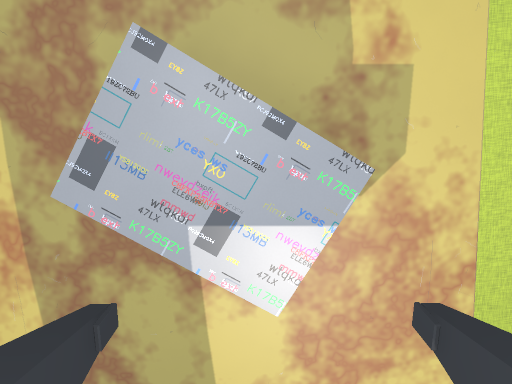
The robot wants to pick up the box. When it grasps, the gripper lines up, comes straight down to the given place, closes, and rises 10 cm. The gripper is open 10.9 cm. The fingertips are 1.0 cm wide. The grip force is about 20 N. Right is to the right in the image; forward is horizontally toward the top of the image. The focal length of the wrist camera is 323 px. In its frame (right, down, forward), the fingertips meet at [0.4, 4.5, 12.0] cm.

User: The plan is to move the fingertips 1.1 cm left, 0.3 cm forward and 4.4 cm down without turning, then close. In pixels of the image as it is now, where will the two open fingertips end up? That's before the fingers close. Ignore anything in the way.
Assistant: [131, 257] and [348, 257]

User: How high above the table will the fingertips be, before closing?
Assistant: 3.3 cm

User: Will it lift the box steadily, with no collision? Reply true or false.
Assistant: false
